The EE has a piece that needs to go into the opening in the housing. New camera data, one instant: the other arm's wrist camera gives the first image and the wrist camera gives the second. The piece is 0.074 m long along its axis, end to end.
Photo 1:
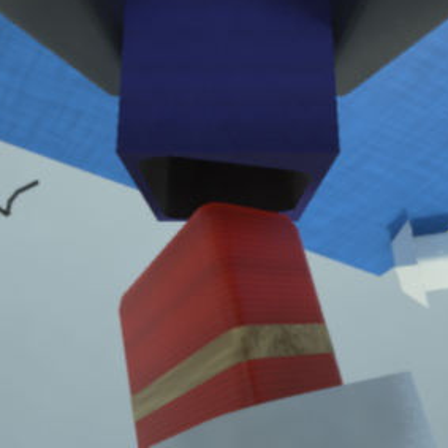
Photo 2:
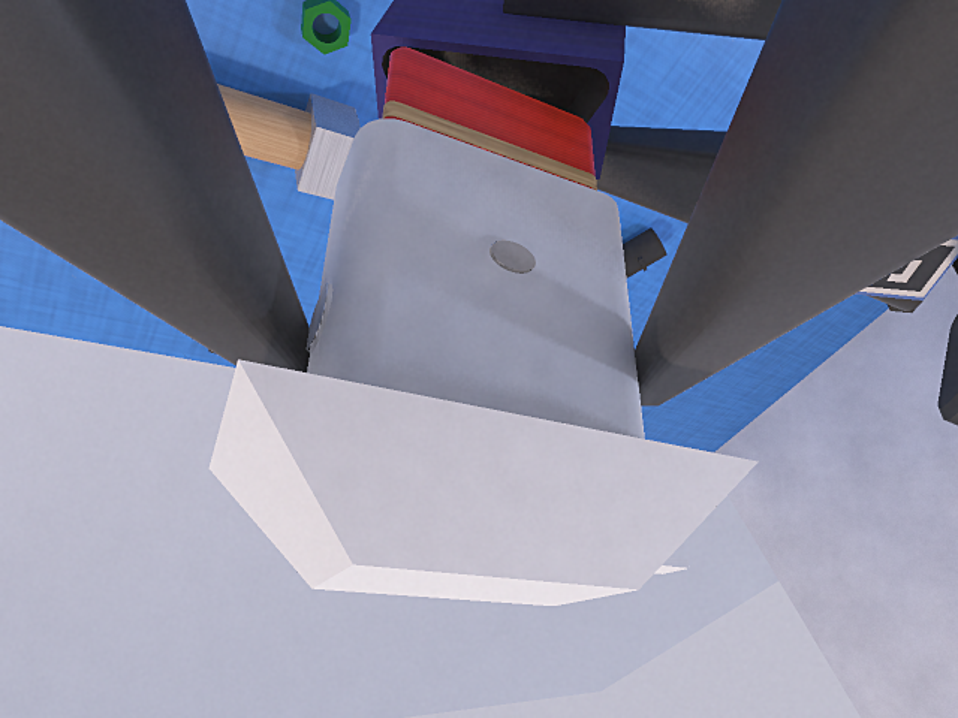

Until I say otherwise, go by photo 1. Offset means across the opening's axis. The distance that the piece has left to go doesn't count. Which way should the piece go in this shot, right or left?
It should go right.
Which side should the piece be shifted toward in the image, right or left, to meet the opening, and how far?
Right, 2.4 mm
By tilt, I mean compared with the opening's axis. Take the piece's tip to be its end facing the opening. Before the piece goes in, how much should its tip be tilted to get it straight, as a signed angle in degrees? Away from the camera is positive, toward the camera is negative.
-10°
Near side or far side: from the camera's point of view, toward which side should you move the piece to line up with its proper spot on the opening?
Near side
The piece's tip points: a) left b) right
a
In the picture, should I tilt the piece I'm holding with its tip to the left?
No
